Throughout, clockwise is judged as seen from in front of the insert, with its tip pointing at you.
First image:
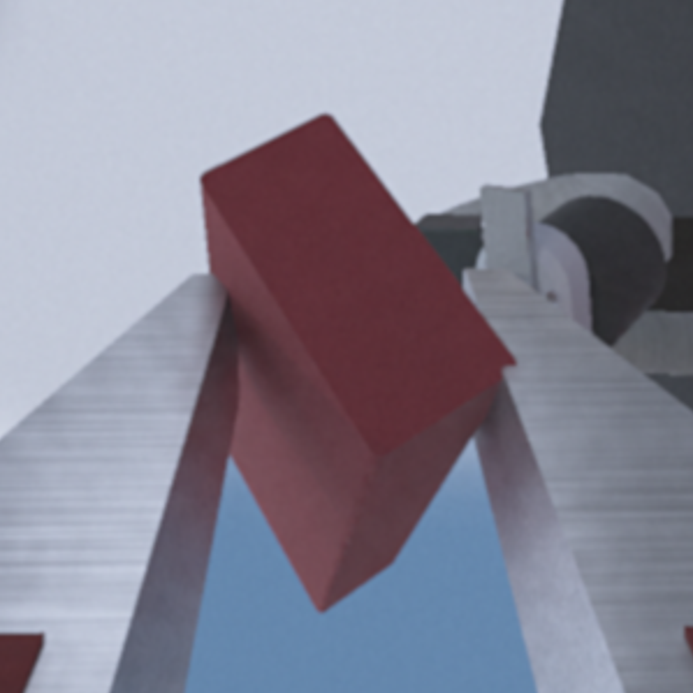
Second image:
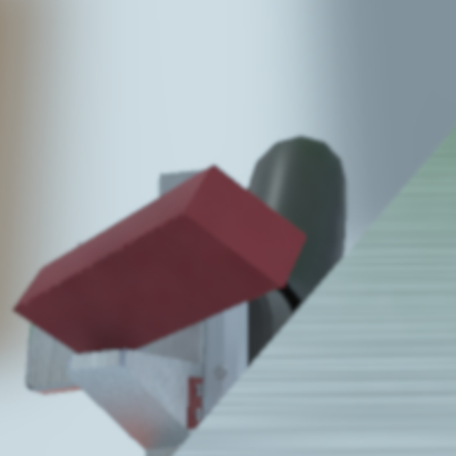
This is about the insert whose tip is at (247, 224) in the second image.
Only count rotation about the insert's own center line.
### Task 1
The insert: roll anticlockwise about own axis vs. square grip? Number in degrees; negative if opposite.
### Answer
-32.0
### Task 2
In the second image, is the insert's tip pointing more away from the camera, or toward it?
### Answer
toward
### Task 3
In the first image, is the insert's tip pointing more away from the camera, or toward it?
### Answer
away
